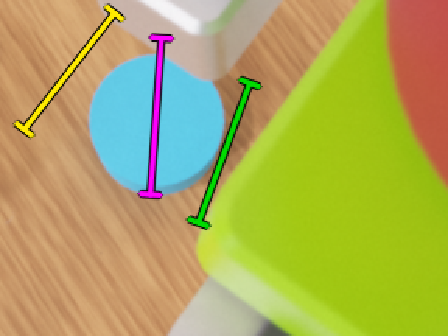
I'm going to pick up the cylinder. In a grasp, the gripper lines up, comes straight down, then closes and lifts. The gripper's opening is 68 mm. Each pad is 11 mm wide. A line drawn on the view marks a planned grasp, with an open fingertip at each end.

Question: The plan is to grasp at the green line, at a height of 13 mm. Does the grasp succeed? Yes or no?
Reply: No
